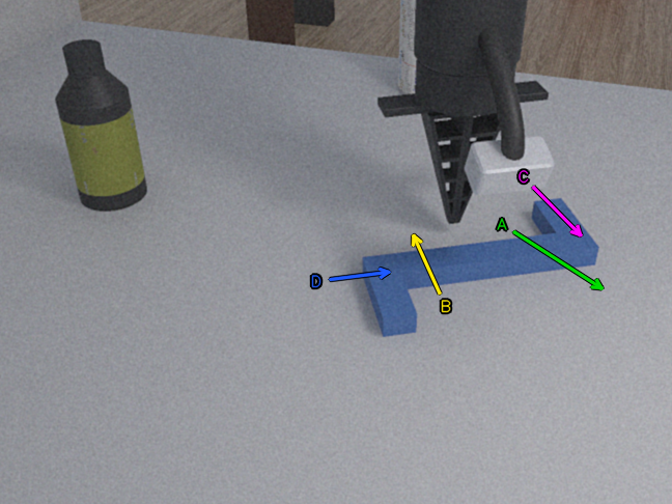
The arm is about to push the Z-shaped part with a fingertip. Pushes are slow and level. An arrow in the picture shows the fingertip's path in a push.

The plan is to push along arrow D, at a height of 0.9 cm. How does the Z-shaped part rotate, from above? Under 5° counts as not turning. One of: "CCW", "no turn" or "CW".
no turn
